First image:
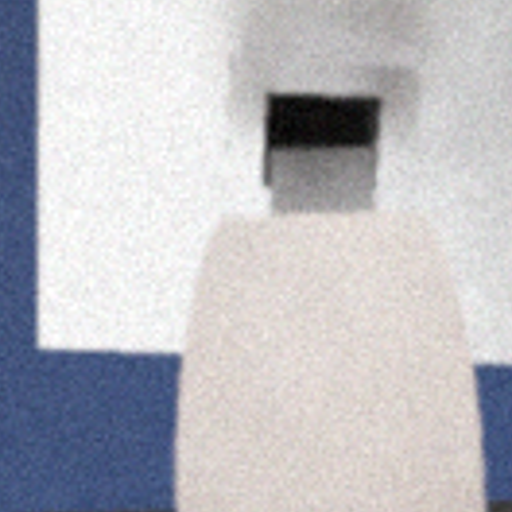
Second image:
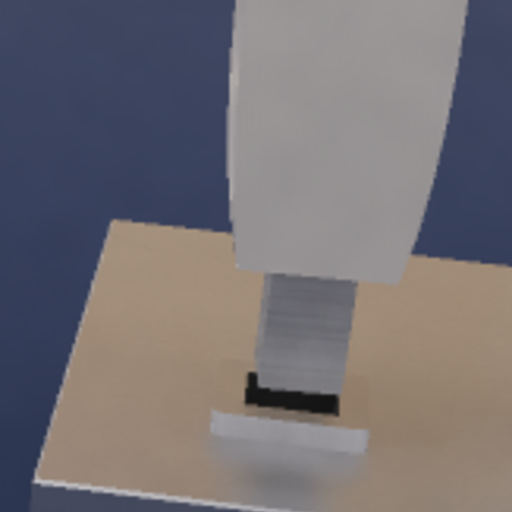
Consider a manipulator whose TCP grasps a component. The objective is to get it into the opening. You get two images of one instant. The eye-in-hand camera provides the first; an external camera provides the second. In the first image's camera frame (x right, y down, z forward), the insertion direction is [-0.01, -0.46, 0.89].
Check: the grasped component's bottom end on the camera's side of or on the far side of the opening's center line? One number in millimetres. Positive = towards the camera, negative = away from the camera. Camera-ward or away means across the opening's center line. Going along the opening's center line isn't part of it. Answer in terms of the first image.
-2
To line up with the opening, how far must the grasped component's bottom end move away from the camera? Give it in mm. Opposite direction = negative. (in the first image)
-2
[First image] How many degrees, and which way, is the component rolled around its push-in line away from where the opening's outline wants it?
4.5° counterclockwise.
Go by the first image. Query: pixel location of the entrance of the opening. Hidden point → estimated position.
(321,143)
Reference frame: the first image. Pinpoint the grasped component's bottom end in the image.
(321,189)
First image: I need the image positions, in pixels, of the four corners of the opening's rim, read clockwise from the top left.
(267,93), (380,97), (373,191), (262,187)
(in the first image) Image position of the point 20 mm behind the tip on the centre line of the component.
(326,357)
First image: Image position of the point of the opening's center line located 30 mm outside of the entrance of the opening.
(328,401)
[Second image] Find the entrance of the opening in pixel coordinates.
(292,393)
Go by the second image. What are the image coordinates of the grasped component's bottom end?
(297,377)
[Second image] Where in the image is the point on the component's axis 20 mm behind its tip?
(325,163)
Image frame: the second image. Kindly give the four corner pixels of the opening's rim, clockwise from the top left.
(249,371), (338,382), (338,415), (245,404)
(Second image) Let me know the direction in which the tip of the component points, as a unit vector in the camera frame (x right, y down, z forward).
[-0.08, 0.92, 0.39]
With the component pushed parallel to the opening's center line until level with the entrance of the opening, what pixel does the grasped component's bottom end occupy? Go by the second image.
(293,403)
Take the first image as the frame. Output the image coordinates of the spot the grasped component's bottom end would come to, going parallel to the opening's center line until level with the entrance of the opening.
(321,170)
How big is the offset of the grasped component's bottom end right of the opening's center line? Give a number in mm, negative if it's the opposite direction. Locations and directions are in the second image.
0
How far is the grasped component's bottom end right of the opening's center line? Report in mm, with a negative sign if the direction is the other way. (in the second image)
0
